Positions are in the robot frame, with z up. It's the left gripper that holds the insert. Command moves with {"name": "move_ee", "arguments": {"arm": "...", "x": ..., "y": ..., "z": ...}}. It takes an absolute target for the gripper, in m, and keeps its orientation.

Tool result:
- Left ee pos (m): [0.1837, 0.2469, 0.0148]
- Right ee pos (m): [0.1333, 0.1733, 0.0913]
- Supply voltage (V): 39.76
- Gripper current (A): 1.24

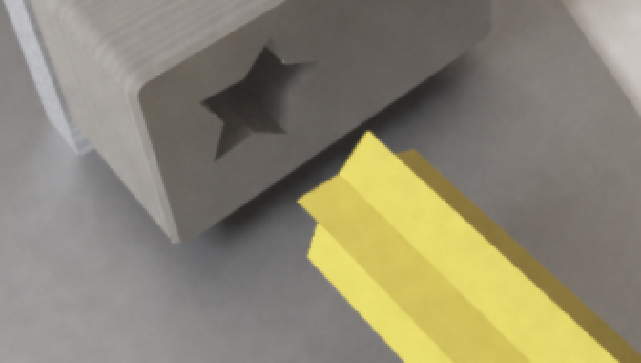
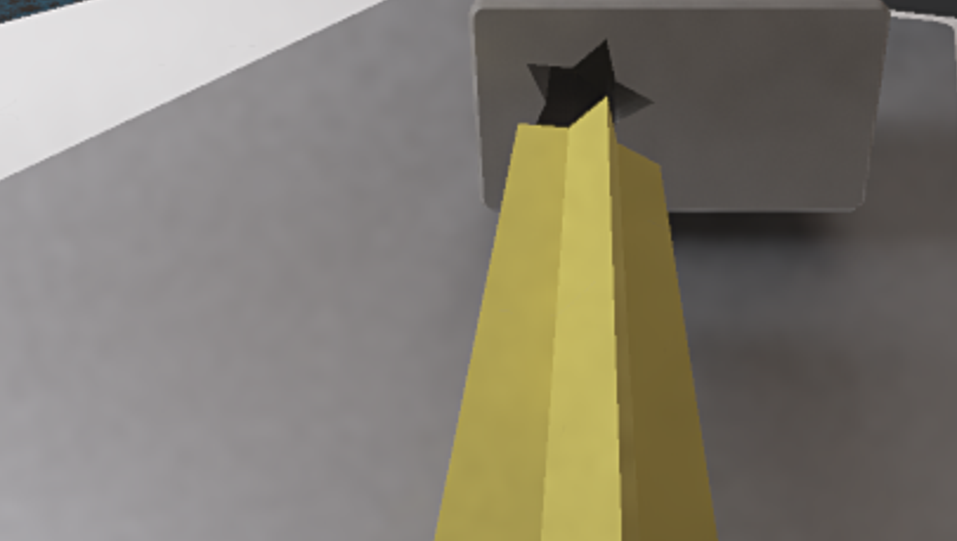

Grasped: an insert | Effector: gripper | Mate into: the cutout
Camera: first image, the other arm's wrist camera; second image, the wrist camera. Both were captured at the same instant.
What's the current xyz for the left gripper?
[0.1837, 0.2469, 0.0148]
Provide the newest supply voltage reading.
39.76 V
